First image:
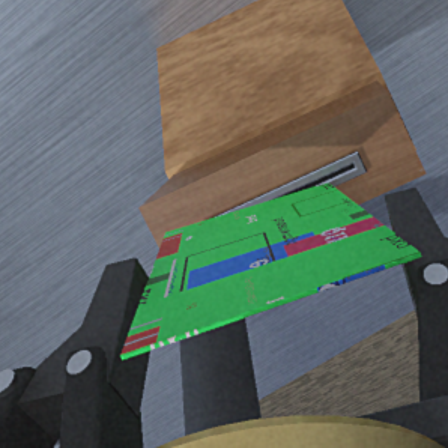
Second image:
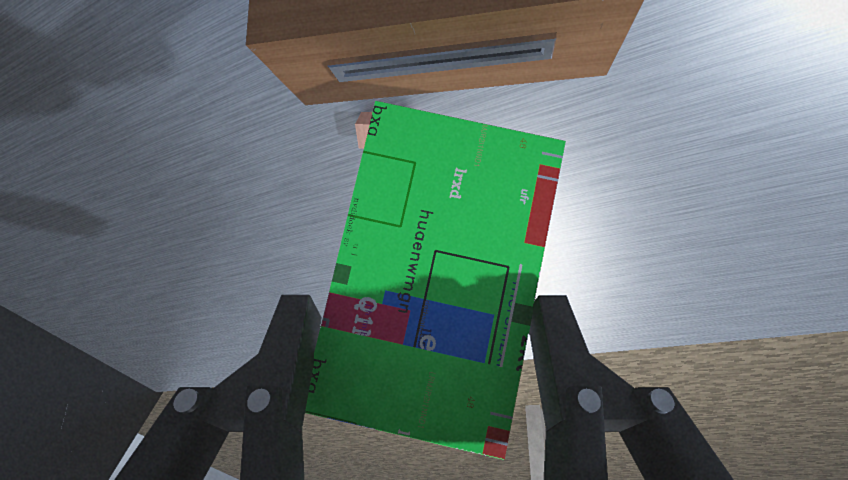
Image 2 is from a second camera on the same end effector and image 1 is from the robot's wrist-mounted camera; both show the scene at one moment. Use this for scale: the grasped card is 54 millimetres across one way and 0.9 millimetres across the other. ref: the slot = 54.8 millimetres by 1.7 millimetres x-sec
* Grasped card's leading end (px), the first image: x=249, y=207
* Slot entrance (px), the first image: x=283, y=198
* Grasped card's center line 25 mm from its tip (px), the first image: x=254, y=225
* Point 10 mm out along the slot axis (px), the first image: x=280, y=207
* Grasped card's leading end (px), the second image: x=469, y=120
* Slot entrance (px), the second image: x=437, y=63
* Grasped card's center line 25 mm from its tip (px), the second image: x=451, y=207
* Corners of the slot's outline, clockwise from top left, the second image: x=344, y=72, x=539, y=49, x=538, y=54, x=346, y=75
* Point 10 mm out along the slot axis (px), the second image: x=437, y=97
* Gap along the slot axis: 14.9 mm
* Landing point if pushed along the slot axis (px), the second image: x=469, y=71
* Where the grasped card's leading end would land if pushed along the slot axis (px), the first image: x=255, y=194
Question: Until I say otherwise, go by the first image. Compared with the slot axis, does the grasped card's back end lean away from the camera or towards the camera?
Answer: Towards
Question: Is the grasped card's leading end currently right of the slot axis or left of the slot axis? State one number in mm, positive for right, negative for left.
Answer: -9.6
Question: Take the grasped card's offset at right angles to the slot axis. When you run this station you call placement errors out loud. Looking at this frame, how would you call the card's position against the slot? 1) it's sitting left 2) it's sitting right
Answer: 1
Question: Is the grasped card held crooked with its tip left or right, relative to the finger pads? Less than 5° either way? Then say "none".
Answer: Left
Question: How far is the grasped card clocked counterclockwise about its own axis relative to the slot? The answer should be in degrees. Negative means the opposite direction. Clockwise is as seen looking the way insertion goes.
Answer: -11
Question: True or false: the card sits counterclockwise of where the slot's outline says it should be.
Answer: False.
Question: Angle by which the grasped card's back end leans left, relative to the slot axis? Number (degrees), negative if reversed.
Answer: -8
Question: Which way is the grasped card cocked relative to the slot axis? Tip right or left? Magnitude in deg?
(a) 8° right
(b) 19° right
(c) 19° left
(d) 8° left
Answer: d
